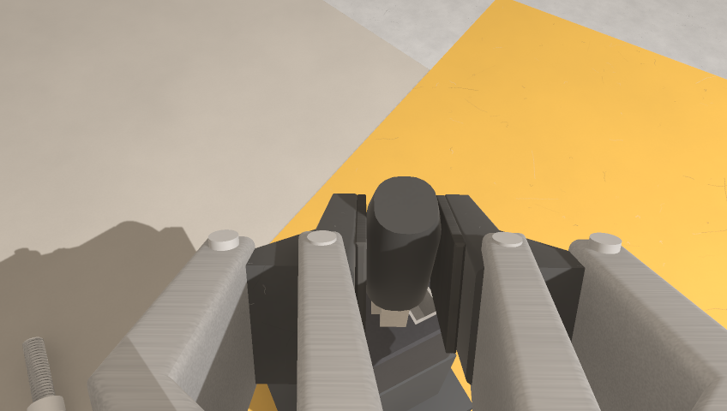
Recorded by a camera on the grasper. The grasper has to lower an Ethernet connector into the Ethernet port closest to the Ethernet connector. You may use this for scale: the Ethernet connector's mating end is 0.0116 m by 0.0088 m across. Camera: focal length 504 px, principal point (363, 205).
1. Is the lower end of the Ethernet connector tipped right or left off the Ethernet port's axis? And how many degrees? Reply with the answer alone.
0°
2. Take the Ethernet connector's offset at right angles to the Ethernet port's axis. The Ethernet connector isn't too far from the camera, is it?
No, it isn't.
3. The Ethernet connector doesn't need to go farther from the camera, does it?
Yes, it does.
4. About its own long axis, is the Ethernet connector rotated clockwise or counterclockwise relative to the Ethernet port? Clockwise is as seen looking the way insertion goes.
clockwise
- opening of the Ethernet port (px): (416, 296)
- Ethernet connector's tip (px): (392, 305)
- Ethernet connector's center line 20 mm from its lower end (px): (397, 270)
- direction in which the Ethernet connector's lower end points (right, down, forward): [-0.01, 0.57, 0.82]
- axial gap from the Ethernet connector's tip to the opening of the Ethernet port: 6 mm
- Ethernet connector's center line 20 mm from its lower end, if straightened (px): (397, 270)
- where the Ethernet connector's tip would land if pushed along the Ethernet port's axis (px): (391, 314)
